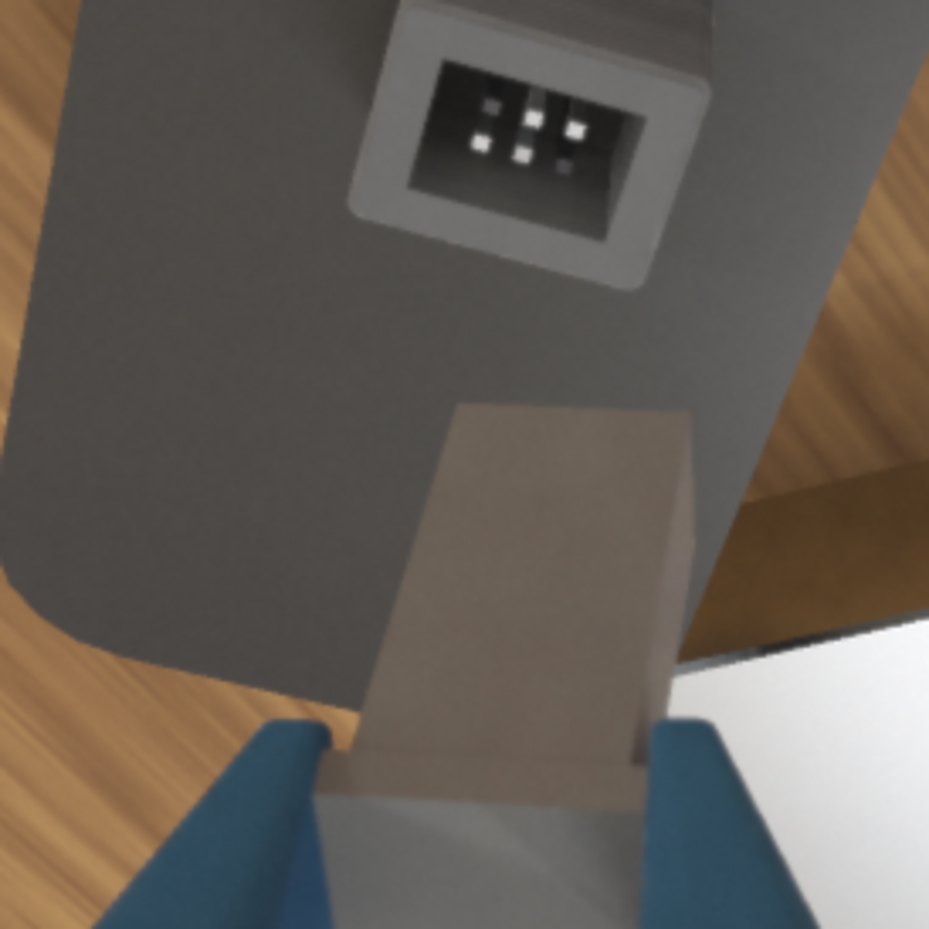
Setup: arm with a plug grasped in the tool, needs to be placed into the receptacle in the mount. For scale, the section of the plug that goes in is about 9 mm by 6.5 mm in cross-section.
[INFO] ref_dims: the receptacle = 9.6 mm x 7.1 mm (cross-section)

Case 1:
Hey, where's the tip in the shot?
(579, 470)
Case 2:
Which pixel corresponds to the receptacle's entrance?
(525, 153)
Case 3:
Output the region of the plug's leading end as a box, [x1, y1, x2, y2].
[459, 398, 695, 541]
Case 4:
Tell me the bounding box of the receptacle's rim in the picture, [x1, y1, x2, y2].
[406, 58, 647, 243]
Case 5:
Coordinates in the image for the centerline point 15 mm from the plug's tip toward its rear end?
(518, 735)
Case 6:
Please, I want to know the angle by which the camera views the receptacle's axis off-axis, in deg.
30
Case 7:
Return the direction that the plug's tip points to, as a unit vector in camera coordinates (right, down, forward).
[0.09, -0.58, 0.81]
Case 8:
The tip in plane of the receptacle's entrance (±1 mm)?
No
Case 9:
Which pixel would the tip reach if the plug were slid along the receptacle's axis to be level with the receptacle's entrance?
(605, 191)
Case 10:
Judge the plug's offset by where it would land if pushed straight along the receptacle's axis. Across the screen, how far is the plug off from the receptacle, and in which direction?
3.9 mm to the right
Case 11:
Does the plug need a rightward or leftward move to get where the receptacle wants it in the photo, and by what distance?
Leftward, 3.9 mm
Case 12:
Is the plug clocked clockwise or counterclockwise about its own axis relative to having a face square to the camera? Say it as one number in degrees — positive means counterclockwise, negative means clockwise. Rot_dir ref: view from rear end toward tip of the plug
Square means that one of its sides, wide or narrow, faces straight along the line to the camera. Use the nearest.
13
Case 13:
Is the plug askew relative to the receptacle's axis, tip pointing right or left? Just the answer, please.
Right
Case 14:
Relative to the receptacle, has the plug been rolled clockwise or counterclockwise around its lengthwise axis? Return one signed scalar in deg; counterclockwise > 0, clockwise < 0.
19
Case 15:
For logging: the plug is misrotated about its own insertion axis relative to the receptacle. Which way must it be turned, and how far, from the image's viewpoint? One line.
clockwise 19 degrees
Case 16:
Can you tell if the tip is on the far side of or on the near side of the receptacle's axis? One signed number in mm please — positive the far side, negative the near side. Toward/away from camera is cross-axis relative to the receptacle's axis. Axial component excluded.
1.5
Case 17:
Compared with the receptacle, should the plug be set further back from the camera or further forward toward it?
Further forward
